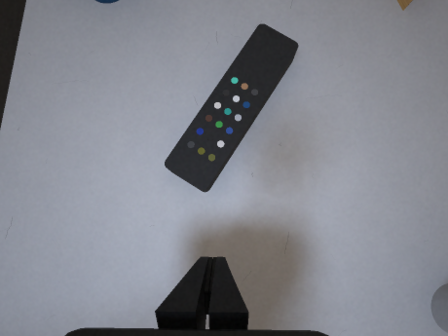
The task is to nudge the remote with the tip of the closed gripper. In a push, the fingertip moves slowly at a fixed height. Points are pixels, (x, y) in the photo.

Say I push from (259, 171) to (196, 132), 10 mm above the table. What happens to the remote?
It slides, and turns clockwise by about 30° (seen from above).
